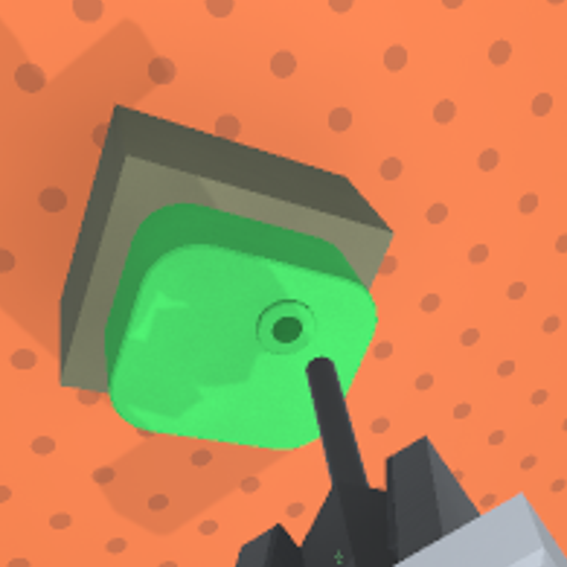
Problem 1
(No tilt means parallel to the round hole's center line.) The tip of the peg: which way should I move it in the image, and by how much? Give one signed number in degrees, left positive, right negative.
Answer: 7°
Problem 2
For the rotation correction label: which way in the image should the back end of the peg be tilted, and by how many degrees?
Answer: Right, 7°
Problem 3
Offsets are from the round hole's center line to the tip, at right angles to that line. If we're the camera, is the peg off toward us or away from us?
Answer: away from us
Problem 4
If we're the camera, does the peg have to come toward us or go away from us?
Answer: toward us
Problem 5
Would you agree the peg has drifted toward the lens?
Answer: No
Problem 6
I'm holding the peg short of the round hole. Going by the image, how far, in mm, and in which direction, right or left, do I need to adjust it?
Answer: 3 mm, left
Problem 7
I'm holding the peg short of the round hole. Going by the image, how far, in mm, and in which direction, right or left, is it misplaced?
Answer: 3 mm, right
